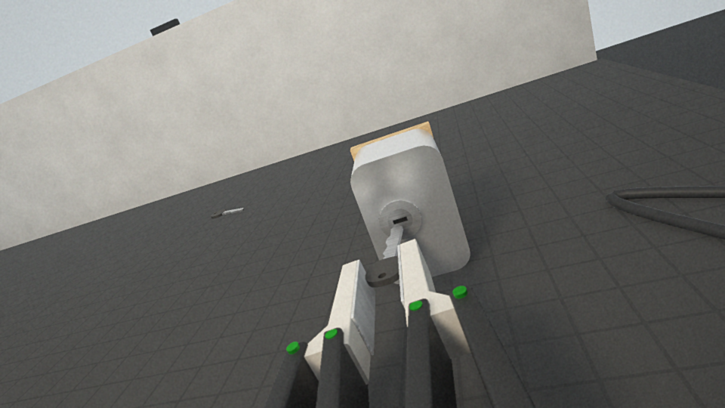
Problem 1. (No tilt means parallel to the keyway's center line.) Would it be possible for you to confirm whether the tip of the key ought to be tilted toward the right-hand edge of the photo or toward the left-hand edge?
It ought to be tilted toward the left-hand edge.
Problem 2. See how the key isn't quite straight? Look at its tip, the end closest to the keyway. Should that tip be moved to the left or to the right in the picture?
Left
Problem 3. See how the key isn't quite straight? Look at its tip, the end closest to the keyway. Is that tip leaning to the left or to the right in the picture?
Right
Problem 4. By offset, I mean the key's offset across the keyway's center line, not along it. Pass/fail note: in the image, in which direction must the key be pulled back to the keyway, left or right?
Right
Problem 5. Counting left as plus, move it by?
-2.1 mm
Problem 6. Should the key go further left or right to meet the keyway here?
right
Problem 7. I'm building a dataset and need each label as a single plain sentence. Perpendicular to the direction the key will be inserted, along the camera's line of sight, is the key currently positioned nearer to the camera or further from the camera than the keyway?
It is positioned further from the camera.
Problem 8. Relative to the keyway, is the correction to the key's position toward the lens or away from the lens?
Toward the lens
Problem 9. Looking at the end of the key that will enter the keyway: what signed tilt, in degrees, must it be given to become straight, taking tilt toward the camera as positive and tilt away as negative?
-3°
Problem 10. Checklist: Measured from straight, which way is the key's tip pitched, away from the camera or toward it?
The tip is pitched 3° toward the camera.
